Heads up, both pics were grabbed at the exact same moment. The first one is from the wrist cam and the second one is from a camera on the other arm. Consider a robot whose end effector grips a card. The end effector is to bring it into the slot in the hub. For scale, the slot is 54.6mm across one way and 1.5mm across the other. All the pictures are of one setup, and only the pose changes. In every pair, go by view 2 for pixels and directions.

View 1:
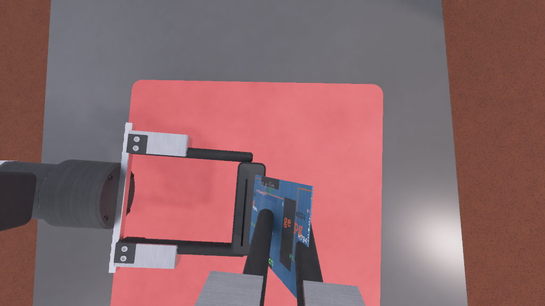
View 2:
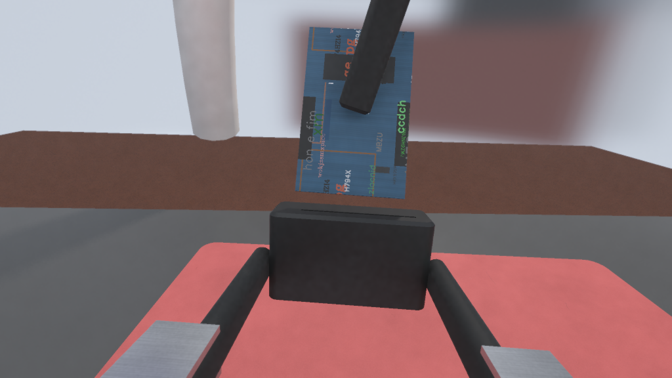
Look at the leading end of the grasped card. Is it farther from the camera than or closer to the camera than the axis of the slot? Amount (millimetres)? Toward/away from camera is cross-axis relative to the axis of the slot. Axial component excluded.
farther, 6.1 mm
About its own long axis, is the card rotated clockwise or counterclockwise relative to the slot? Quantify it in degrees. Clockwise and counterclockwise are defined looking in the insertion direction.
clockwise, 1 degree
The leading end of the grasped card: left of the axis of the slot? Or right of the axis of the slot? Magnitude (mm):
left, 4.8 mm
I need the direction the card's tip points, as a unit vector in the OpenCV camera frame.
[-0.08, 0.99, -0.08]

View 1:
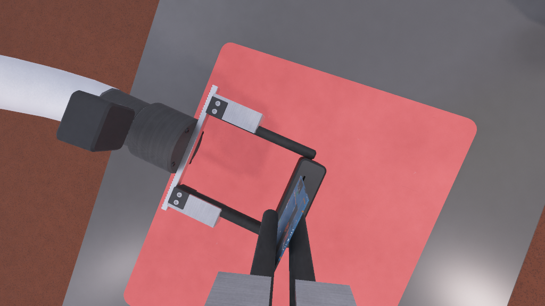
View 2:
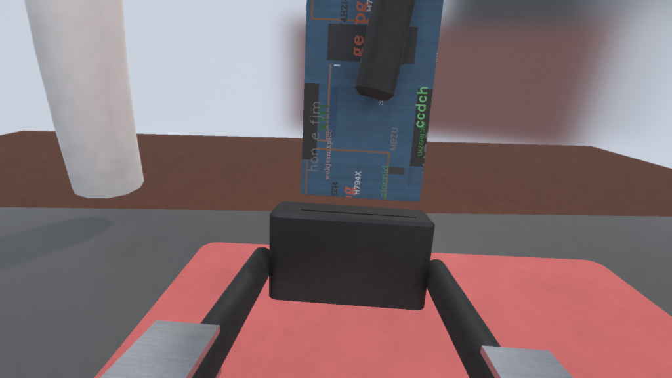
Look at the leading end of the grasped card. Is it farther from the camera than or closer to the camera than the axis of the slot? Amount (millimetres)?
closer, 4.2 mm
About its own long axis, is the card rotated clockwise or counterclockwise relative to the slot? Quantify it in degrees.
clockwise, 1 degree
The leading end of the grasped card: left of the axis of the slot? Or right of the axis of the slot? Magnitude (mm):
right, 0.1 mm
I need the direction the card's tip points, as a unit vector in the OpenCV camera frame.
[-0.05, 0.98, 0.21]

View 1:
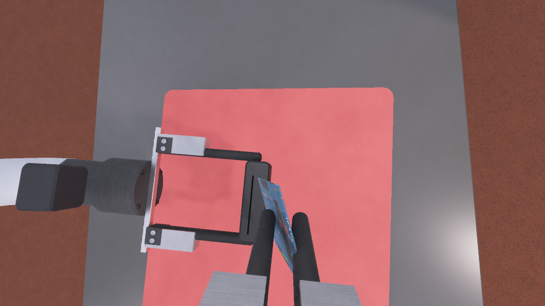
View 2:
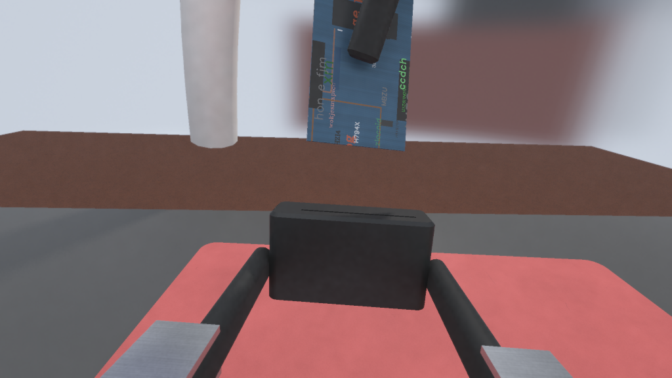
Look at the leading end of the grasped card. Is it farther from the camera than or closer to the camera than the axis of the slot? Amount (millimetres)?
farther, 17.2 mm
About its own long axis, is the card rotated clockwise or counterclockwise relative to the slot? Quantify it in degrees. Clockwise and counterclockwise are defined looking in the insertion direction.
counterclockwise, 20 degrees
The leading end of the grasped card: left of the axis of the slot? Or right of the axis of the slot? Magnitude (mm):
left, 2.3 mm
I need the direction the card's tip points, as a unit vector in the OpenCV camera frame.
[-0.06, 1.00, 0.01]
